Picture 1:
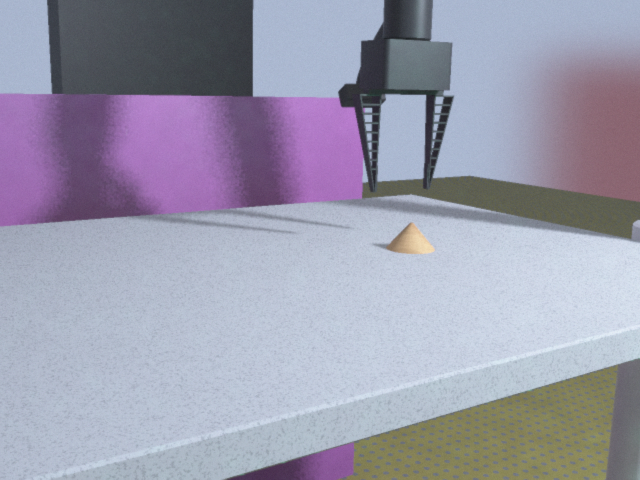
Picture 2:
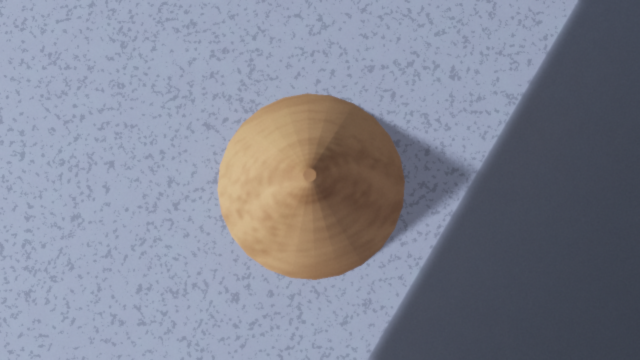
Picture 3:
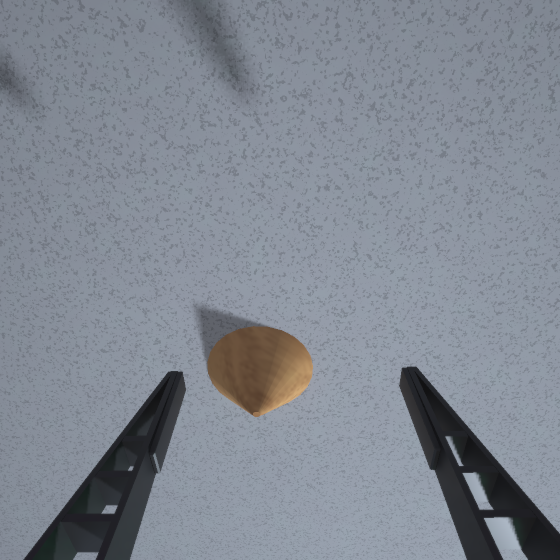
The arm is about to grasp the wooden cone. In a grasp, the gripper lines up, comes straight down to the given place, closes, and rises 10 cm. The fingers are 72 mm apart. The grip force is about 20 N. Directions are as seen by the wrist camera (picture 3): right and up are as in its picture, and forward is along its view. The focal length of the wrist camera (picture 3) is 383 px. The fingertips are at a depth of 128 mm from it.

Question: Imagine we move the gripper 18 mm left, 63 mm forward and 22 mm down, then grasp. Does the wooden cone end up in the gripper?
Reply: No.
